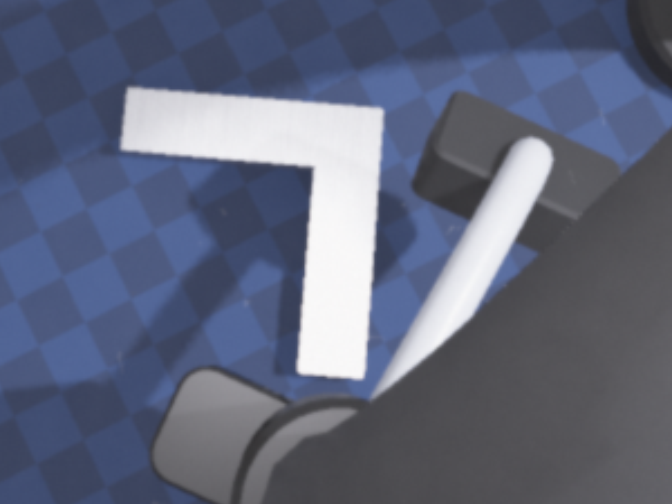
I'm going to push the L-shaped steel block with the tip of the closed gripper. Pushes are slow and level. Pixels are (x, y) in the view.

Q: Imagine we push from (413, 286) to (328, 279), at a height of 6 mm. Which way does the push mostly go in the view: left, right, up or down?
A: left

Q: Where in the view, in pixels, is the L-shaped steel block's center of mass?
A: (290, 193)

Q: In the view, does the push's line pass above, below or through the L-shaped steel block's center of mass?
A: Below it

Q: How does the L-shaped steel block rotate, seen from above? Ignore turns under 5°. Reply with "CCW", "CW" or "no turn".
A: CW
